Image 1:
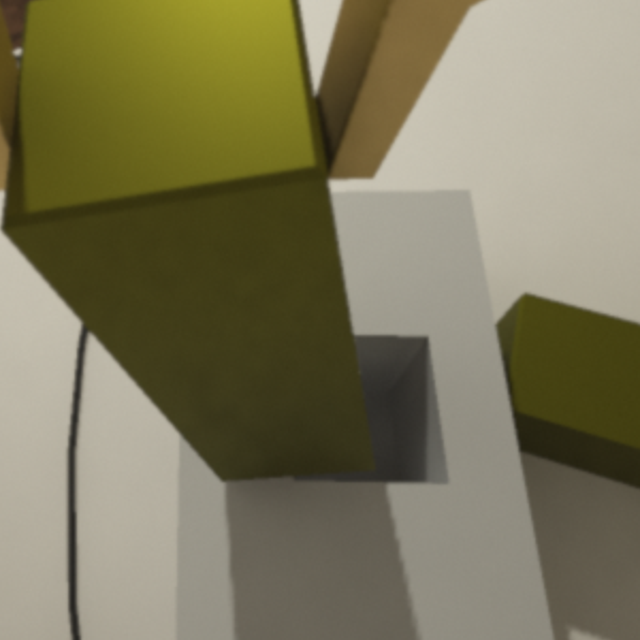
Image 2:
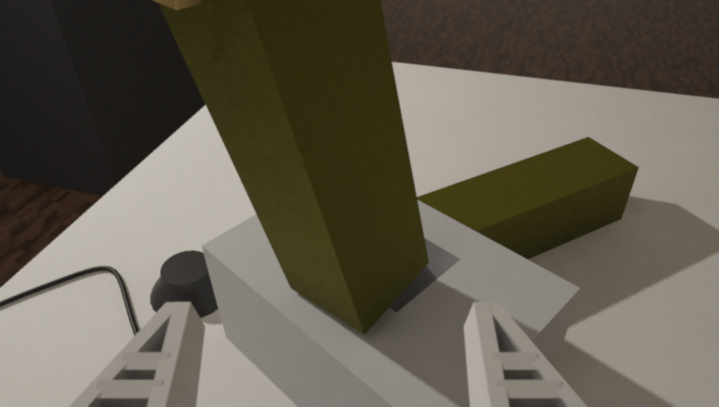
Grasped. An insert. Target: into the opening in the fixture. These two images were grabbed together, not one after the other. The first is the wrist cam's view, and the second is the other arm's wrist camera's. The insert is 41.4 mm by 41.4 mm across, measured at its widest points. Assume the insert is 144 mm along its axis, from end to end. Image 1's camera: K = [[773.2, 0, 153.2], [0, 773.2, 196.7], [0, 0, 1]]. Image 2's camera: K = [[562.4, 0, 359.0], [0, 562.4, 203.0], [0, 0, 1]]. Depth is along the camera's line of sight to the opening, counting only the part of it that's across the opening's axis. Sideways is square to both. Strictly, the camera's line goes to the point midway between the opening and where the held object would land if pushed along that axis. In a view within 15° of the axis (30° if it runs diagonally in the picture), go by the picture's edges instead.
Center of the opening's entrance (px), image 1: (363, 405)
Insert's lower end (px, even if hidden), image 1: (289, 402)
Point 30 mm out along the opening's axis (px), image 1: (380, 376)
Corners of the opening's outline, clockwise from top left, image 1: (285, 334), (428, 335), (449, 484), (293, 480)
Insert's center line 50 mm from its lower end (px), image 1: (261, 335)
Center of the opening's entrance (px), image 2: (392, 260)
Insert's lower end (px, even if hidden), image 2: (359, 277)
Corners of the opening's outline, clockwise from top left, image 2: (325, 262), (389, 217), (460, 259), (396, 312)
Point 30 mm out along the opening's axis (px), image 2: (393, 207)
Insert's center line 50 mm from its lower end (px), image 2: (331, 189)
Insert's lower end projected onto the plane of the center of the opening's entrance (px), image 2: (360, 287)
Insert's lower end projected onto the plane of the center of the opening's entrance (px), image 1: (288, 407)
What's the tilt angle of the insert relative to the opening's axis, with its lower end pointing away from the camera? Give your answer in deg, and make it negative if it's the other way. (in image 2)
5
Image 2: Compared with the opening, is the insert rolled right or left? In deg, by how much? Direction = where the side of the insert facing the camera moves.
Right, 3 degrees
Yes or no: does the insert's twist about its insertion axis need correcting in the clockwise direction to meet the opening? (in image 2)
Yes
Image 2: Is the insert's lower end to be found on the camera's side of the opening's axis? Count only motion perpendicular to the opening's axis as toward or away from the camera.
Yes
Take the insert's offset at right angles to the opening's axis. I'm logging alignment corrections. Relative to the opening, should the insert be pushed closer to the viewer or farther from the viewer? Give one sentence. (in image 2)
It should be pushed farther from the viewer.
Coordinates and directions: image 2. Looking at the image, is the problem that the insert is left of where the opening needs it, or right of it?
It's left of it.
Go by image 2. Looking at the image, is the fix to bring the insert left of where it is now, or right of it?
The fix is to bring it right.
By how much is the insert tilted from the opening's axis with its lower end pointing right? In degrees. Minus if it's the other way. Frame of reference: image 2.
10
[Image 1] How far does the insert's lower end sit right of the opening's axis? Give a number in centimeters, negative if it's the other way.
-1.90
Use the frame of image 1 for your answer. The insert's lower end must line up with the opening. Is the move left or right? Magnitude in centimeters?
Right, 1.90 cm
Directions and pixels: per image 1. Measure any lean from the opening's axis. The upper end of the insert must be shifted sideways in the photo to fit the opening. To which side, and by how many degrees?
Right, 11°
